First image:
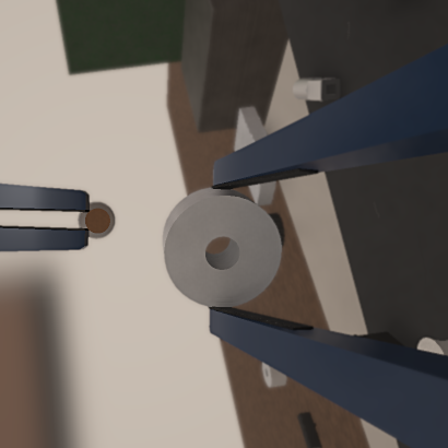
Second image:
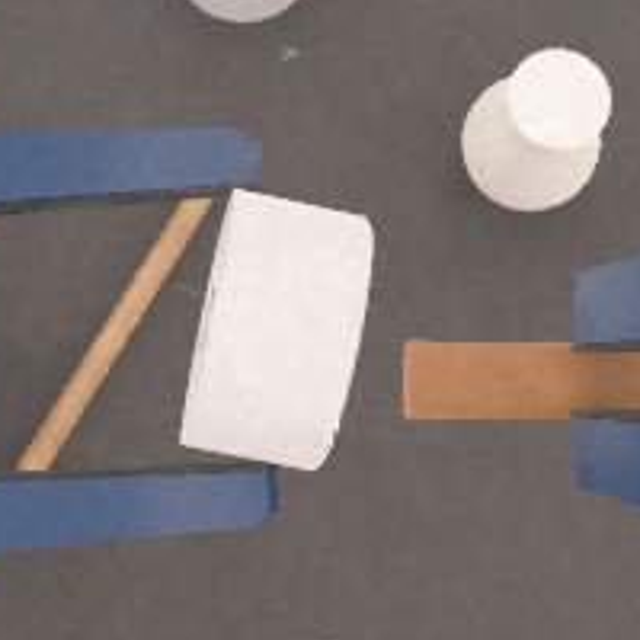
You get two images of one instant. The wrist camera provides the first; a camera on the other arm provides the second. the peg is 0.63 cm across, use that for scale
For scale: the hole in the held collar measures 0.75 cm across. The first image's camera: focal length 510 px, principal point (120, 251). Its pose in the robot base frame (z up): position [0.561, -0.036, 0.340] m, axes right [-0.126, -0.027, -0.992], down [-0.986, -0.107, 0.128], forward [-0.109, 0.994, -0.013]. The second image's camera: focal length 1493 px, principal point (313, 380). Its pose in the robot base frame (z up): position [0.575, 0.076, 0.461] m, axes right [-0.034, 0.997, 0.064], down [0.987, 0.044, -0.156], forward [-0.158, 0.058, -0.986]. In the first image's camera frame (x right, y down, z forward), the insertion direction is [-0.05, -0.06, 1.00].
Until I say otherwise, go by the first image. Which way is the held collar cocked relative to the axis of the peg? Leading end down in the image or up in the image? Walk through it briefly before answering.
Leading end at (214, 239)
10 mm back along its center line: (220, 249)
If it were straight, that would be at (225, 240)
The difference has a component of 8.7 px down in the image
At about 4.43 px/mm, that's 8.7 / 4.43 = 2.0 mm
Its rear end leans asin(2.0 / 10) = 12° that way, so its leading end points up in the image
Final answer: up
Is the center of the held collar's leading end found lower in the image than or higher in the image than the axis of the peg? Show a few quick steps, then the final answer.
Leading end at (214, 239), peg at (97, 220)
Gap along the axis ≈ 3.9 mm
Pushed straight on, it lands at (210, 238)
Its miss has a component of 17.6 px down in the image
Scale that way ≈ 4.0 px/mm
Offset = 17.6 / 4.0 = 4.4 mm
Final answer: lower
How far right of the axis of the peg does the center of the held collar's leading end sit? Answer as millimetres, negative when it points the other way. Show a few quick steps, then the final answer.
Leading end at (214, 239), peg at (97, 220)
Gap along the axis ≈ 3.9 mm
Pushed straight on, it lands at (210, 238)
Its miss has a component of 113.3 px right
Scale that way ≈ 3.97 px/mm
Offset = 113.3 / 3.97 = 28.5 mm
Final answer: 28.5
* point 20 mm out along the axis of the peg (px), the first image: (98, 221)
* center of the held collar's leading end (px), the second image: (339, 344)
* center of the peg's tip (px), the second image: (407, 380)
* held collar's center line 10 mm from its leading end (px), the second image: (241, 323)
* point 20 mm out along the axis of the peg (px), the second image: (156, 380)
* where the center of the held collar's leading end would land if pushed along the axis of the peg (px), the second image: (379, 344)
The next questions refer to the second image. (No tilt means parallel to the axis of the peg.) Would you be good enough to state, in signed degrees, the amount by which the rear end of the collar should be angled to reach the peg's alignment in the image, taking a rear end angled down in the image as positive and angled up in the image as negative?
+12°
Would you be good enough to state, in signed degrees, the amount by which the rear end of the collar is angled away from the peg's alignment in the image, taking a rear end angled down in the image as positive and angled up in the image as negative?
-12°
